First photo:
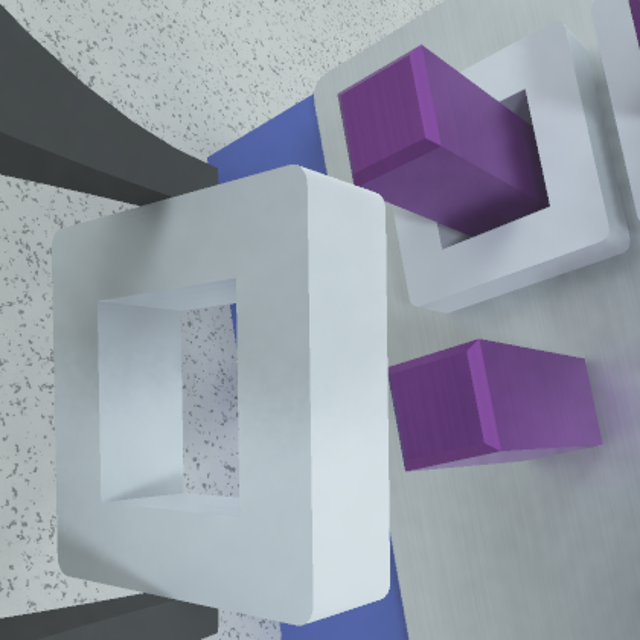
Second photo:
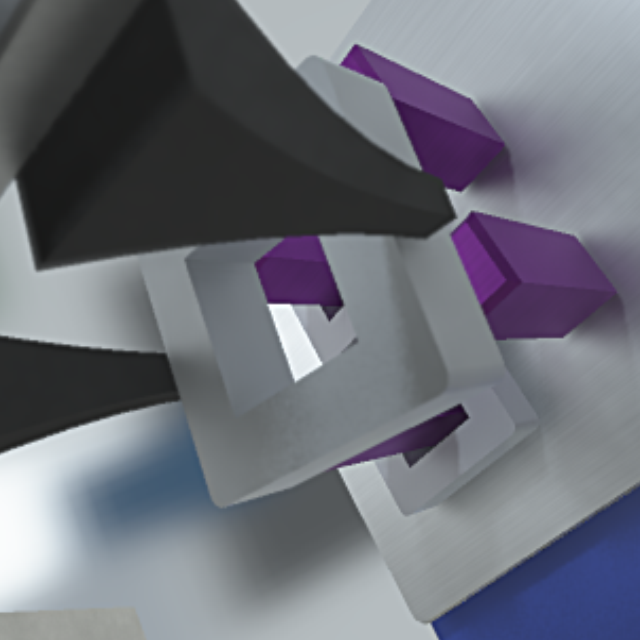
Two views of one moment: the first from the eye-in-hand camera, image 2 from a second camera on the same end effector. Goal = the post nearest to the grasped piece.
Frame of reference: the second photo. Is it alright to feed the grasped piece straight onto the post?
No. Swing the grasped piece's tail end 2 degrees away from the viewer, pivoting on its leading end. Turn it 12 degrees anticlockwise, as seen from its tail end. Shift the grasped piece 6 mm toward the top of the picture and 3 mm away from the viewer. Then push it straight on.

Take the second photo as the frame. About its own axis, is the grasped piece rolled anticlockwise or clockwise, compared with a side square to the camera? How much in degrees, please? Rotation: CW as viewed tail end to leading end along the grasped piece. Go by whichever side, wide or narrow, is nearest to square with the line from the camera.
anticlockwise, 28 degrees
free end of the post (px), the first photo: (435, 407)
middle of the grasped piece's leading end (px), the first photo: (245, 400)
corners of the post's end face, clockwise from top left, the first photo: (390, 374), (466, 351), (484, 442), (406, 460)
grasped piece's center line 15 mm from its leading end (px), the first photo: (163, 400)
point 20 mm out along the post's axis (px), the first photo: (374, 405)
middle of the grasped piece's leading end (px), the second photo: (330, 297)
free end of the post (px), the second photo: (460, 275)
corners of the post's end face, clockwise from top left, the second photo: (466, 221), (506, 280), (455, 329), (418, 271)
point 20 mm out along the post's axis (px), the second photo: (404, 270)
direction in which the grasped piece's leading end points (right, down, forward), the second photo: [0.56, -0.02, 0.83]
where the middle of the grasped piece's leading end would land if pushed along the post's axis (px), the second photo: (470, 303)
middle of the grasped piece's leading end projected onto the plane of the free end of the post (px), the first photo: (405, 406)

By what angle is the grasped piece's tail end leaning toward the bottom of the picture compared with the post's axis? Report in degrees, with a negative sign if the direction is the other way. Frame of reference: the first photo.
1
